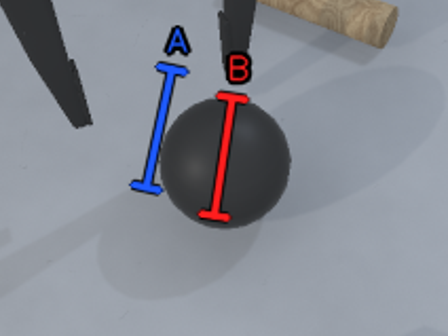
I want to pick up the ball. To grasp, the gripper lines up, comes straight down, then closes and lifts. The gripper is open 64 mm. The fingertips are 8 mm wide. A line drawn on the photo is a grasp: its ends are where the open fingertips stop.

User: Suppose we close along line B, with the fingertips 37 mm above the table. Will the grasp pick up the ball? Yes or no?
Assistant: Yes
